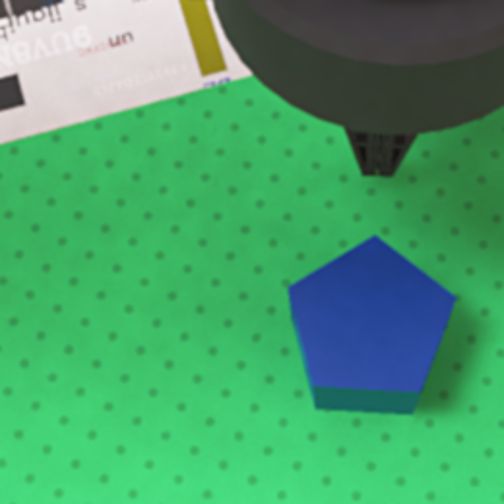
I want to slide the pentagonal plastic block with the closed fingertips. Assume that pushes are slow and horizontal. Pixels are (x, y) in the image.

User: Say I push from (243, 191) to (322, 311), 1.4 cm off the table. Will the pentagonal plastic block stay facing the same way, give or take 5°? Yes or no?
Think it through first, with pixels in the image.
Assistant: In the image, it goes mostly down.
The center of mass is at (368, 333).
The push's line passes left of the center of mass.
Pushing down, left of the center of mass, turns it counterclockwise.
Answer: No
